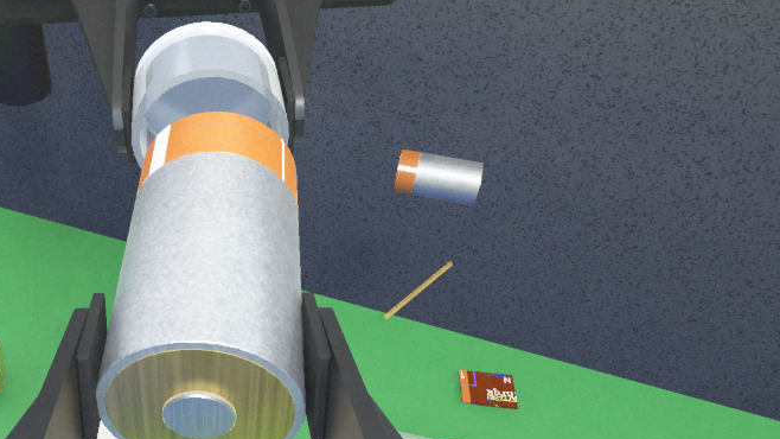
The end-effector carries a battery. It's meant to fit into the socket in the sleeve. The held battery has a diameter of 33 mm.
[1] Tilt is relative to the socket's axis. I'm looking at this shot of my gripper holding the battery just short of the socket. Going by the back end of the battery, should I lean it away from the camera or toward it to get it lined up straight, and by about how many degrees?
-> Away from the camera, 2°
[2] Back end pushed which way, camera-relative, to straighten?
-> Away from the camera.
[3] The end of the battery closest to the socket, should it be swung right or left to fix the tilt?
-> It should be swung left.
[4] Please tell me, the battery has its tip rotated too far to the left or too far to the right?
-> Too far to the right.
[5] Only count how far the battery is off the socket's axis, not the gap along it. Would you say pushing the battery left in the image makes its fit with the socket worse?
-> No
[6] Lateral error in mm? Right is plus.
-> 1 mm
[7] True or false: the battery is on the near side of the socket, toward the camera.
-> True
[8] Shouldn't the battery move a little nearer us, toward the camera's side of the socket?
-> No
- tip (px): (219, 177)
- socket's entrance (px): (210, 139)
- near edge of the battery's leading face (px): (214, 110)
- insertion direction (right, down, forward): [-0.05, -0.69, 0.72]
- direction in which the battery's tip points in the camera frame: [0.06, -0.68, 0.73]
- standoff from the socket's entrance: 22 mm
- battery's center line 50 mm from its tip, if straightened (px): (236, 361)
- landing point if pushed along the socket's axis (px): (214, 119)
